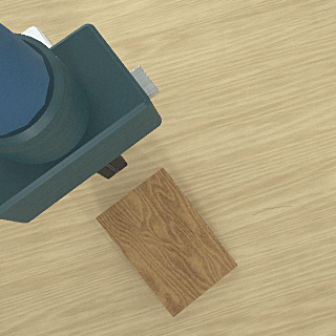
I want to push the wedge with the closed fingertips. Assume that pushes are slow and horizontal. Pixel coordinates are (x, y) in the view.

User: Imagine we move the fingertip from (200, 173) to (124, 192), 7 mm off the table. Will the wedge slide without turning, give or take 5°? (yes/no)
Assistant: no
